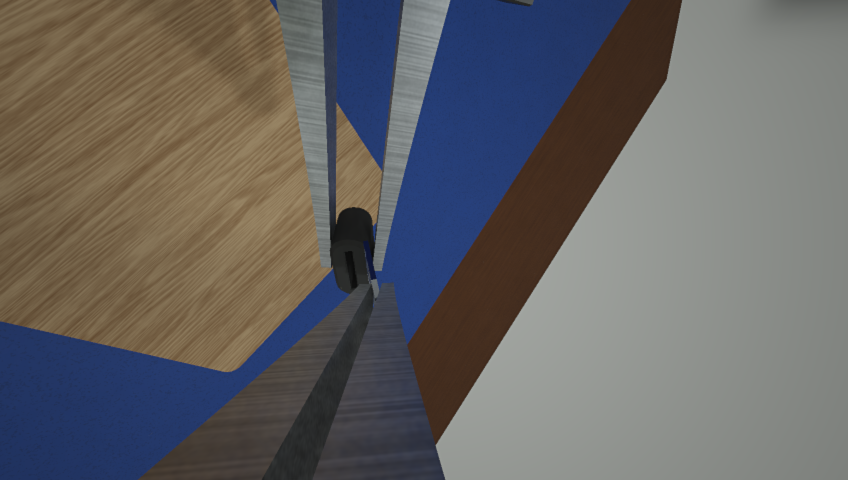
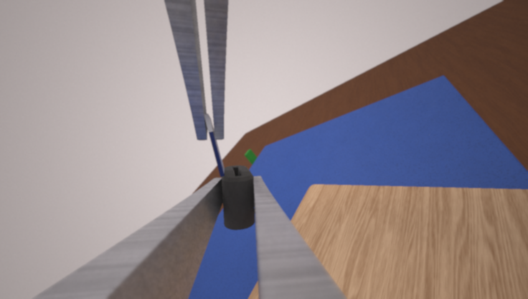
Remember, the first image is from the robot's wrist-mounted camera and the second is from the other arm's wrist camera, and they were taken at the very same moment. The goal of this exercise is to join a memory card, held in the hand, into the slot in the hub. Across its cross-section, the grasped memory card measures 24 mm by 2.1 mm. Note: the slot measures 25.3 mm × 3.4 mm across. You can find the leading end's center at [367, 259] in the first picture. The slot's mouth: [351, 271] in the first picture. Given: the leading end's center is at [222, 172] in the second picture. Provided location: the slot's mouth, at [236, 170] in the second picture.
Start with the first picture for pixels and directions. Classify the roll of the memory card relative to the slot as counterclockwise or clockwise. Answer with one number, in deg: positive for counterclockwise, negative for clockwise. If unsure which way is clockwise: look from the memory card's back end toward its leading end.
0.5

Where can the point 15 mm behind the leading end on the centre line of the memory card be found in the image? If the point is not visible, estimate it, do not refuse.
[373, 284]

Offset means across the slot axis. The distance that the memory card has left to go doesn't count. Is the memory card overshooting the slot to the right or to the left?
right

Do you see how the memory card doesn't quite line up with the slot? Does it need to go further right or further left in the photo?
It needs to go further left.

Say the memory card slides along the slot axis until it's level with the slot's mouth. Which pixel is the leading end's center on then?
[368, 257]

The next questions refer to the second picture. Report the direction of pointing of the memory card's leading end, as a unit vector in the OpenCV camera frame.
[0.22, 0.97, 0.12]

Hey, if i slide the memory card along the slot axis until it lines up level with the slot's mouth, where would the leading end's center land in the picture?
[222, 175]

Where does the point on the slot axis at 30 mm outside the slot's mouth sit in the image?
[235, 122]

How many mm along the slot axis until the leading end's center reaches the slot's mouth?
1.9 mm

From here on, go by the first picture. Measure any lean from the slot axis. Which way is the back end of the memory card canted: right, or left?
It's canted right.

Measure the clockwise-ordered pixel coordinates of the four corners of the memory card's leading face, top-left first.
[363, 241], [367, 240], [372, 276], [368, 277]

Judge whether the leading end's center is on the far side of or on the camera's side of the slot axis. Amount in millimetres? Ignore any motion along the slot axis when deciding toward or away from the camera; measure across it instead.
10.6 mm to the camera's side

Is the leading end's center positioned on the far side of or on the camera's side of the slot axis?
Camera's side

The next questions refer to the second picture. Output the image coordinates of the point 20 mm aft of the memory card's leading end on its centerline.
[213, 137]

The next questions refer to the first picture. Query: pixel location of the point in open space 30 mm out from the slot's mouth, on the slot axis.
[343, 324]
